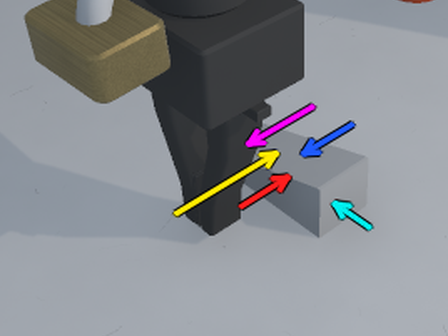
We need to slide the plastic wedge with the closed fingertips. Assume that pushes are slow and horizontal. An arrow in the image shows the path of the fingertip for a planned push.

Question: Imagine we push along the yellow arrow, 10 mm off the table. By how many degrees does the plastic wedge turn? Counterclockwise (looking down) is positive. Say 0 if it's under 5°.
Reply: -32
